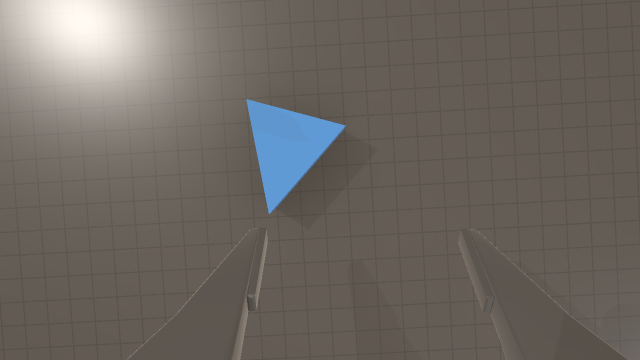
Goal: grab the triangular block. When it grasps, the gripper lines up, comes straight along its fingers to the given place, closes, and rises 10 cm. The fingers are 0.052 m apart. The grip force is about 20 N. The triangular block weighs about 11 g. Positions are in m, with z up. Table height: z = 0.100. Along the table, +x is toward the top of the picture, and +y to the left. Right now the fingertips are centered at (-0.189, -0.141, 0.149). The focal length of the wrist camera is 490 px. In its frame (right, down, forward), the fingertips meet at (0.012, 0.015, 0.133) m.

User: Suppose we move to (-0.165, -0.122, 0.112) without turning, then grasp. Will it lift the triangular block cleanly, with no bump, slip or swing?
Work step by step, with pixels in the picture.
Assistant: Open fingertips: (225, 150) and (375, 151)
Their height above the table: 0.012 m
Way in: clear.
The fingers overlap it by 0.013 m from their tips.
Width at the pads: 0.023 m
Once gripped, the pads press on it about 25° from head-on.
Weight: about 11 g
Center of mass: (289, 147)
The pads can hold that.
Answer: Yes.
